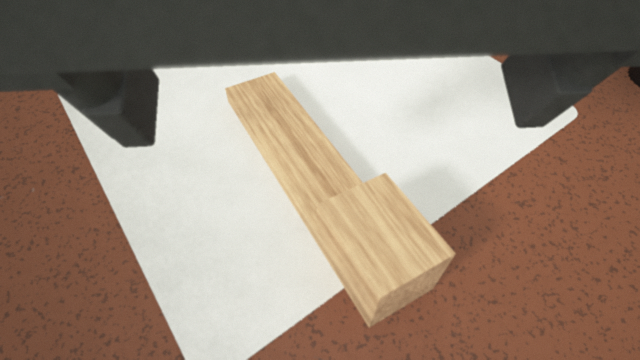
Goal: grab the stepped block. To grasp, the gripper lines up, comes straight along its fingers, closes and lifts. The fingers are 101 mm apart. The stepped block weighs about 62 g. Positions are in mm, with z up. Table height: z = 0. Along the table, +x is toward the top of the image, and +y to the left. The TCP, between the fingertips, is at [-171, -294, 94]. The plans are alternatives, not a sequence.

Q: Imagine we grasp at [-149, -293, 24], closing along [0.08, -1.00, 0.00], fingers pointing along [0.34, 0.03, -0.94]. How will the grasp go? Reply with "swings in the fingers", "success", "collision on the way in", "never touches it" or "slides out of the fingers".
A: slides out of the fingers

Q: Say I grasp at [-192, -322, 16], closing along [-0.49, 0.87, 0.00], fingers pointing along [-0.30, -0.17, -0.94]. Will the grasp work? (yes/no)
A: yes

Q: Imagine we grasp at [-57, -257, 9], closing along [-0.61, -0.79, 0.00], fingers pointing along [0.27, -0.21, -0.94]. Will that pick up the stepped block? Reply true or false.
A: false

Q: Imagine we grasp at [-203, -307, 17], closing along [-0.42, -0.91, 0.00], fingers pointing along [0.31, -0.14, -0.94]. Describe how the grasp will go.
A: It slips out as the fingers close.

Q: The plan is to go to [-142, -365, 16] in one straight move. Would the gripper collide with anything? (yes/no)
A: yes

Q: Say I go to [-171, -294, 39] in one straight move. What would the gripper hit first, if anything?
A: Nothing

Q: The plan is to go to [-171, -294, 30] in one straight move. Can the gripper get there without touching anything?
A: Yes.

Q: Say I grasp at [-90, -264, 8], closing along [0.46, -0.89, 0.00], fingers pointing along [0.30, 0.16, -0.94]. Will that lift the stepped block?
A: Yes.

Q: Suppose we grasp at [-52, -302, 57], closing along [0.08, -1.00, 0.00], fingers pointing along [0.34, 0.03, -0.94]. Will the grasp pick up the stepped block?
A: No.

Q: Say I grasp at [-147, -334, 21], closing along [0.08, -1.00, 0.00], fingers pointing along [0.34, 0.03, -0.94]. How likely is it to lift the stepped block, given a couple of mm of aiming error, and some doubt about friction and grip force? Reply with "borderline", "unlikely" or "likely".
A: borderline

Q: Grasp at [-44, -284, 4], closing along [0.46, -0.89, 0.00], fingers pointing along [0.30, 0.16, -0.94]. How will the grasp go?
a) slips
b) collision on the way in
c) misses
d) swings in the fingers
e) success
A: b

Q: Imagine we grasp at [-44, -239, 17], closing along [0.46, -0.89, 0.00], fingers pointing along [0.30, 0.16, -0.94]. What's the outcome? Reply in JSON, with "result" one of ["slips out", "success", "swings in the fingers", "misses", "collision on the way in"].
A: {"result": "misses"}

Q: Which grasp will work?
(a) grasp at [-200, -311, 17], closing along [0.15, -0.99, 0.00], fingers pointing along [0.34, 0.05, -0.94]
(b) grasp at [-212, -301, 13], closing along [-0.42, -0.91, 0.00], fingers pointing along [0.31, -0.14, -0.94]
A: (a)
